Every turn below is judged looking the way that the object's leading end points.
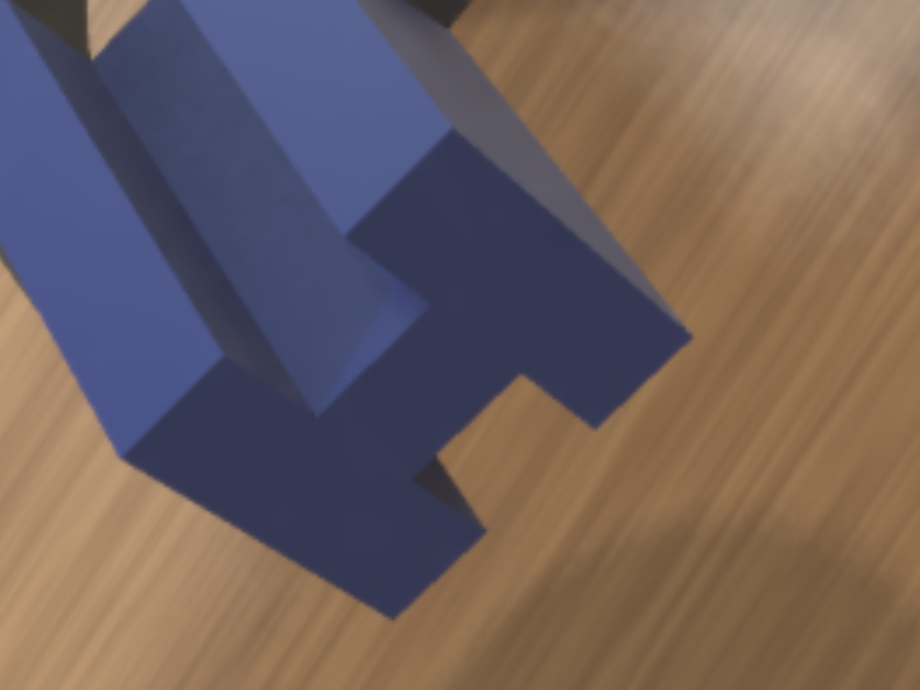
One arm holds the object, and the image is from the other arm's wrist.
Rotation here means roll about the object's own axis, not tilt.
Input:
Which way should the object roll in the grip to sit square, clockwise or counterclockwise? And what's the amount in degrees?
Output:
7° clockwise

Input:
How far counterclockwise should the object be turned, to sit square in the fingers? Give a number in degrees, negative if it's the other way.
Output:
-7
